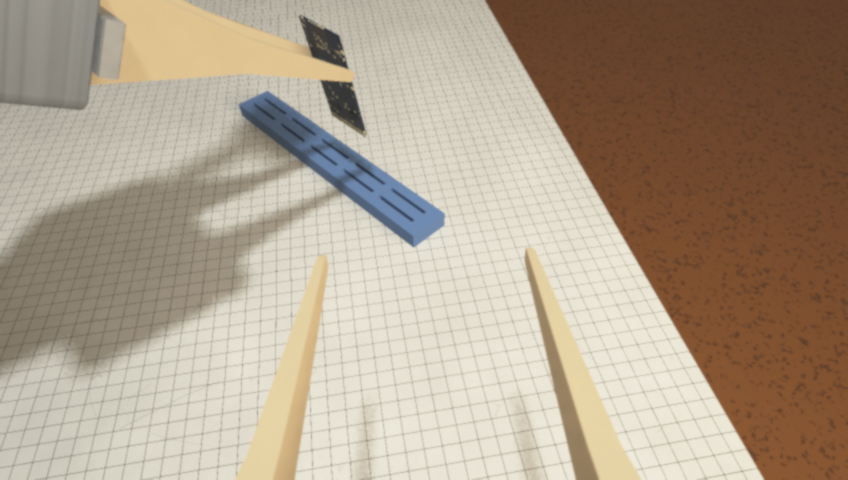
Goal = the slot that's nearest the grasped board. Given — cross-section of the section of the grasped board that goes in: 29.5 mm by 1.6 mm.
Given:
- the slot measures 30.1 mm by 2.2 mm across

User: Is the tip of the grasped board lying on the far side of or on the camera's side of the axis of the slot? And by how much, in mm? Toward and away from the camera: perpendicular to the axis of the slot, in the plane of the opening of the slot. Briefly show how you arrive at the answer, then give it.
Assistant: Tip at [349, 125], slot at [357, 180]
Gap along the axis ≈ 41.4 mm
Pushed straight in, it lands at [357, 180]
Its miss has a component of 0.0 px towards the camera
Scale that way ≈ 1.04 px/mm
Offset = 0.0 / 1.04 = 0.0 mm
Final answer: 0.0 mm
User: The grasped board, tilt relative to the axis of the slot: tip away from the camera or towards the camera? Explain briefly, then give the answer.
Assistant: Tip at [349, 125]
50 mm back along its center line: [325, 49]
If it were straight, that would be at [337, 42]
The difference has a component of 5.1 px towards the camera
At about 0.99 px/mm, that's 5.1 / 0.99 = 5.2 mm
Its rear end leans asin(5.2 / 50) = 6° that way, so its tip points away from the camera
Final answer: Away
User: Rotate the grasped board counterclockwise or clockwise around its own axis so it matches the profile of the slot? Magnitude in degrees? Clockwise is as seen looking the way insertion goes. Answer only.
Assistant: Clockwise, 1°
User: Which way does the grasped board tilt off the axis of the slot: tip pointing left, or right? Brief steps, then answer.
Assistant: Tip at [349, 125]
50 mm back along its center line: [325, 49]
If it were straight, that would be at [337, 42]
The difference has a component of 12.2 px left
At about 2.02 px/mm, that's 12.2 / 2.02 = 6.0 mm
Its rear end leans asin(6.0 / 50) = 7° that way, so its tip points right
Final answer: Right
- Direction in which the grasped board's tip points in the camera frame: [0.13, 0.55, 0.82]
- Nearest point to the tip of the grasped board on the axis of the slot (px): [349, 125]
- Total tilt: 9°
